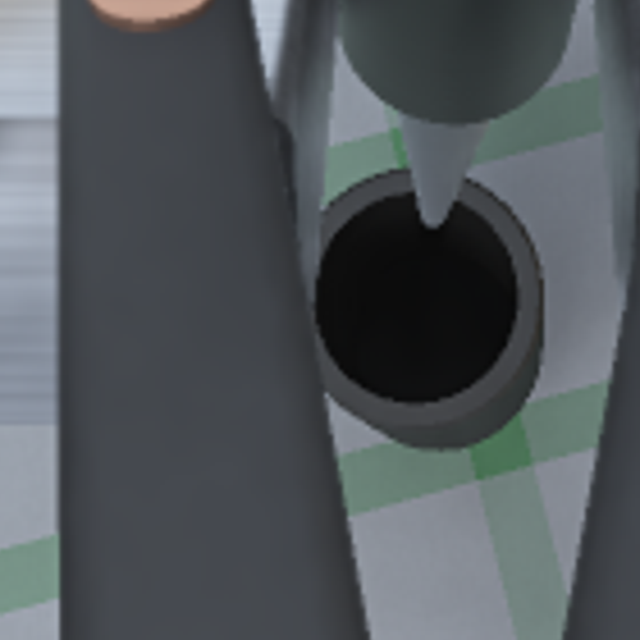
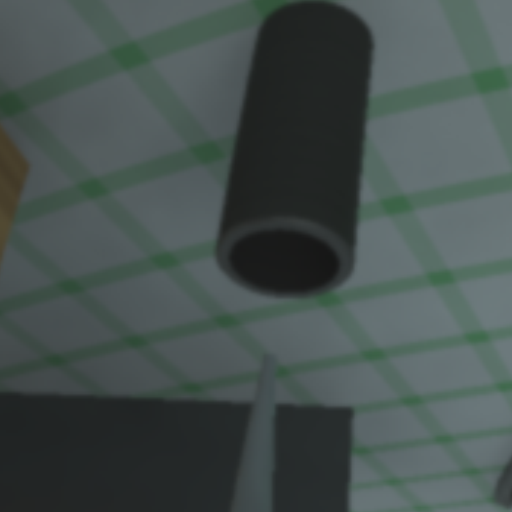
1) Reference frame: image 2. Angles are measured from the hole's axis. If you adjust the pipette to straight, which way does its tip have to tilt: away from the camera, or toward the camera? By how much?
Away from the camera, 9 degrees
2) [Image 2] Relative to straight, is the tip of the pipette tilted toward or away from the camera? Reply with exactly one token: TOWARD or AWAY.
TOWARD
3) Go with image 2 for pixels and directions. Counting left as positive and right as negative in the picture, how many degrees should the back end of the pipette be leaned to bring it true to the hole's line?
-2°
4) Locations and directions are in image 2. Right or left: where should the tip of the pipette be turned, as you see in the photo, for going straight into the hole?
left
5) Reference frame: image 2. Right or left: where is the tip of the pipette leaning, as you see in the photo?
right
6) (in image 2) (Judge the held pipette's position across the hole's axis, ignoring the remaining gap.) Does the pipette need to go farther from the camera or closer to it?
Closer to the camera, by 4 mm.
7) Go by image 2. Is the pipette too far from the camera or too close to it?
Too far from the camera, by 4 mm.
